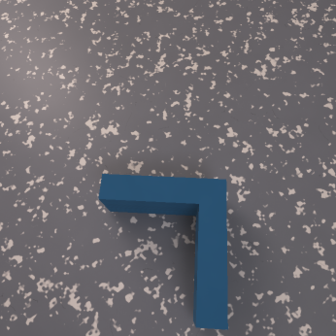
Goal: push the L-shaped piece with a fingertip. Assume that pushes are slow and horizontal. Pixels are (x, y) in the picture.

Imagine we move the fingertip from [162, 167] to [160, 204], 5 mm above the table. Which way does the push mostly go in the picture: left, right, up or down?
down

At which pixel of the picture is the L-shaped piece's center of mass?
[184, 226]

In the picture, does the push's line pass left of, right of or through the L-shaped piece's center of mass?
Left of it

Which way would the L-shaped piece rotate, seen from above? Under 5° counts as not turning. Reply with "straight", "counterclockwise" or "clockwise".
counterclockwise
